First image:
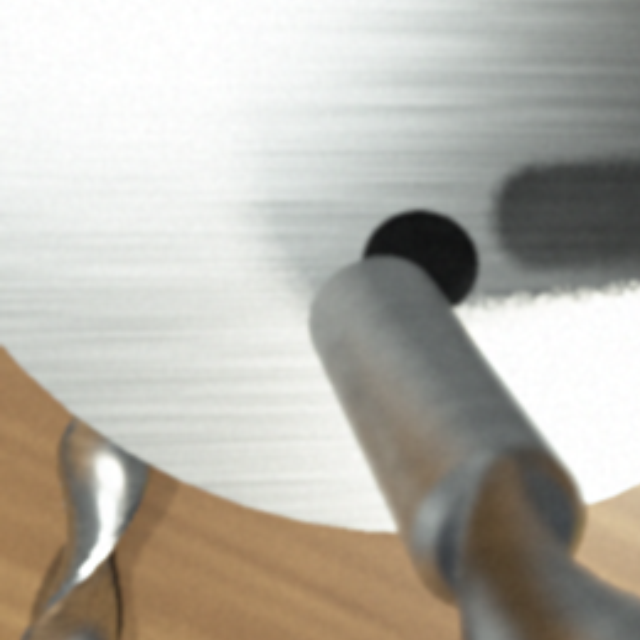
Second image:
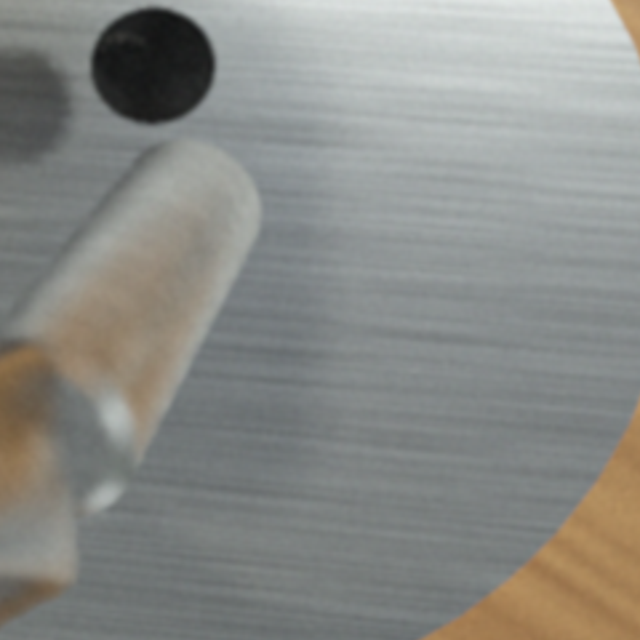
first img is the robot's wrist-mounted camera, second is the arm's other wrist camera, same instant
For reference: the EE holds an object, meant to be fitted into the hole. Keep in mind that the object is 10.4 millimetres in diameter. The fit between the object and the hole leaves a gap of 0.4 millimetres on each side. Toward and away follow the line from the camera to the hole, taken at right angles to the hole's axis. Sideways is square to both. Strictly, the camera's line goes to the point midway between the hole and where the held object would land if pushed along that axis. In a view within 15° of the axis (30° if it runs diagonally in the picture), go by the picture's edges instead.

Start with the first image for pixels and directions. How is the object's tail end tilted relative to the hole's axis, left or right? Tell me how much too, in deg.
right, 19°
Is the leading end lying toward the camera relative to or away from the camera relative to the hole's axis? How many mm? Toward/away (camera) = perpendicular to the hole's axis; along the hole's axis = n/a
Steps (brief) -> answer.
The first image: leading end at [373, 314], hole at [420, 264]
The second image: leading end at [192, 201], hole at [152, 66]
Let g be the gap along the axis, d the offset away from the first image's camera, and s the offset to the right in the first image
s ≈ -1.4 mm
In the first image it looks 5.2 mm out along the axis: 0.35 g + 0.94 d + 0.01 s = 5.2
In the second image it looks 10.4 mm out along the axis: 0.33 g - 0.46 d - 0.82 s = 10.4
Solving: g = 23.5 mm, d = -3.2 mm
Answer: toward, 3.2 mm
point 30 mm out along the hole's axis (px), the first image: [352, 385]
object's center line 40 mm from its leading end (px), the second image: [36, 436]
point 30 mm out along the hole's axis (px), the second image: [218, 190]
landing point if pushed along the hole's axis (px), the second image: [145, 102]
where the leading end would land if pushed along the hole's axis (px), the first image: [423, 230]
